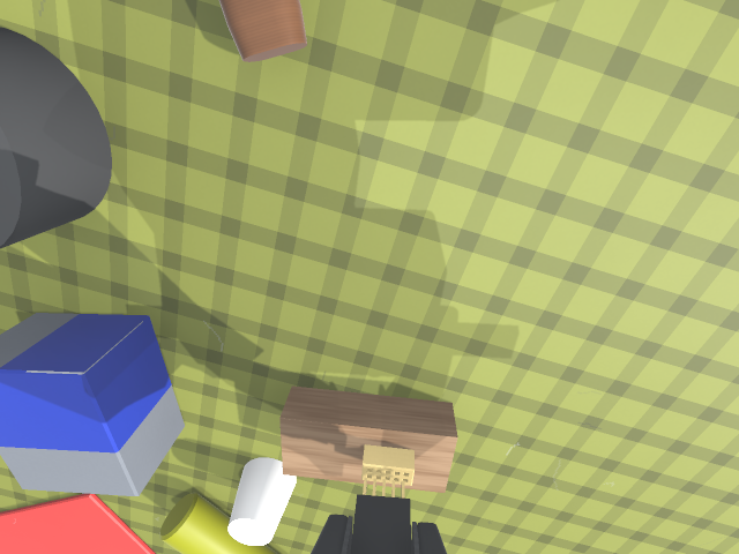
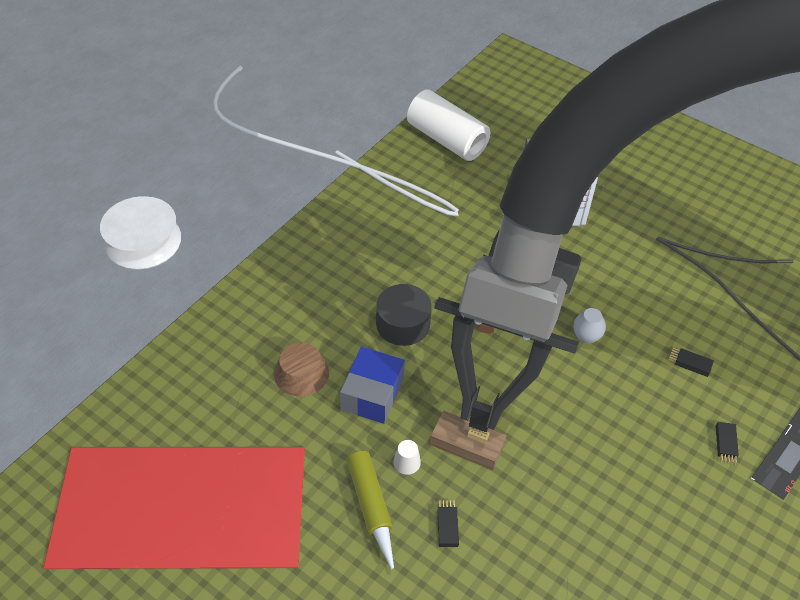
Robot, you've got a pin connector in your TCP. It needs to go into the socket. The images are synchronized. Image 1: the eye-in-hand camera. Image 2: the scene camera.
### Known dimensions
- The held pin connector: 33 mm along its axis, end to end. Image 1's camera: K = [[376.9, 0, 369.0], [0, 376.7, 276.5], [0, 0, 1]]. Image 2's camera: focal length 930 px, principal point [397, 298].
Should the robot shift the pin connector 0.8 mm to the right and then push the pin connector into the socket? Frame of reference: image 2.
Not yet. Roll the pin connector 2.7 deg clockwise, as seen from its rear end. Then make that move, and slide it straight in.
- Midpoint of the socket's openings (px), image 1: [387, 475]
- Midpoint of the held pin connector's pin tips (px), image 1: [384, 483]
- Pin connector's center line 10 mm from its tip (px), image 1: [382, 520]
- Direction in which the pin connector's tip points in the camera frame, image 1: [0.08, -0.44, 0.90]
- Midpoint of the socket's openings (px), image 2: [478, 432]
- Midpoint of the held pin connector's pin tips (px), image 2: [478, 430]
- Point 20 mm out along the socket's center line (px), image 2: [481, 418]
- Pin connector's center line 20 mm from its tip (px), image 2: [480, 416]
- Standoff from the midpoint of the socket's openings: 2.3 mm
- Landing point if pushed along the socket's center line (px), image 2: [477, 431]
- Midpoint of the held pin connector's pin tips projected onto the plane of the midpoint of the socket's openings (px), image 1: [384, 475]
